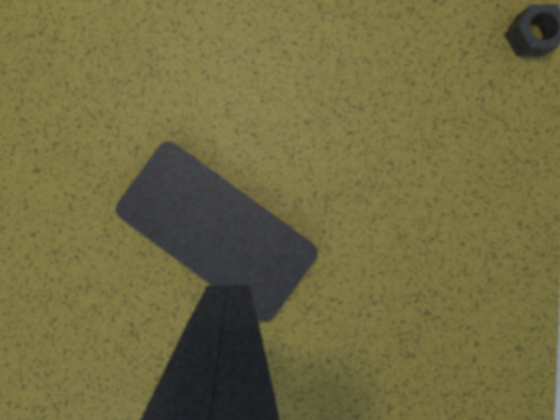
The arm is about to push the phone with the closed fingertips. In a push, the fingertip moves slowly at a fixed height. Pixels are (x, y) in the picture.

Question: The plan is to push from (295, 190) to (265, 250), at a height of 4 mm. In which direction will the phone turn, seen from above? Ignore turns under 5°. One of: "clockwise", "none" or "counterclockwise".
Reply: clockwise
